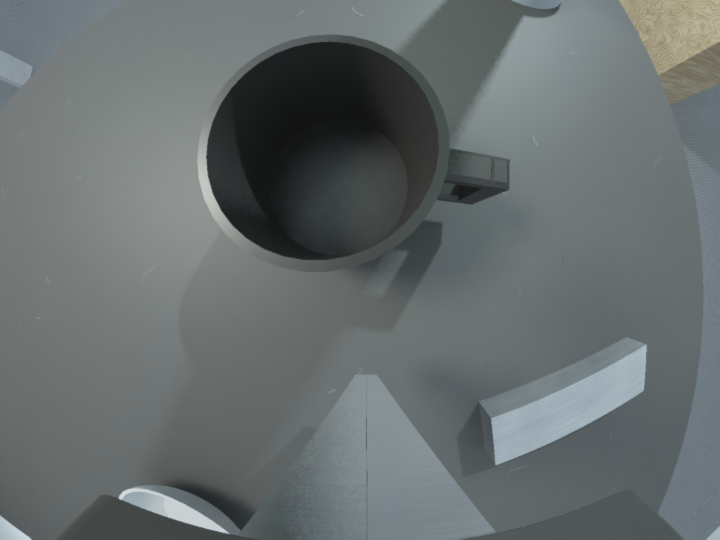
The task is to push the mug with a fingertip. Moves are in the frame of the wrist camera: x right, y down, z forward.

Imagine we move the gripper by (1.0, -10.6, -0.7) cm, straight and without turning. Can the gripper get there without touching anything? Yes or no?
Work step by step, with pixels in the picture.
Path of the gripper's tip: (366, 388) to (392, 129)
Height above the table: 5.0 cm to 5.0 cm
After 4.6 cm, a finger hits the mug at (349, 264).
Answer: No

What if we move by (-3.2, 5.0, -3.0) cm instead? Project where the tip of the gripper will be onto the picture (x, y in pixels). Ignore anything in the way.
(285, 521)

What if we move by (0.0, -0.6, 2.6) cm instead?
(365, 357)
